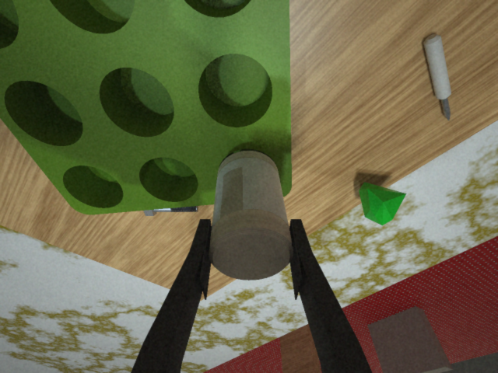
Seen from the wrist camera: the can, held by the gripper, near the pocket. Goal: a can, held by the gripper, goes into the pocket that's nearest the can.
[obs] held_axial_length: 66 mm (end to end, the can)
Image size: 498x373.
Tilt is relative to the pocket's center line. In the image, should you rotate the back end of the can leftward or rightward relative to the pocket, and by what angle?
Leftward, 2°

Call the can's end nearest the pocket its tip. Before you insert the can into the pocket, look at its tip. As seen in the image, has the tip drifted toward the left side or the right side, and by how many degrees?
The left side, 2 degrees

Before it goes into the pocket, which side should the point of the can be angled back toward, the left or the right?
It should be angled back toward the right.

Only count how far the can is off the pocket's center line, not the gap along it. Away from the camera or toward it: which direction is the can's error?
Toward the camera.

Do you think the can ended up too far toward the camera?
Yes

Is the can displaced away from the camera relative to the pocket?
No
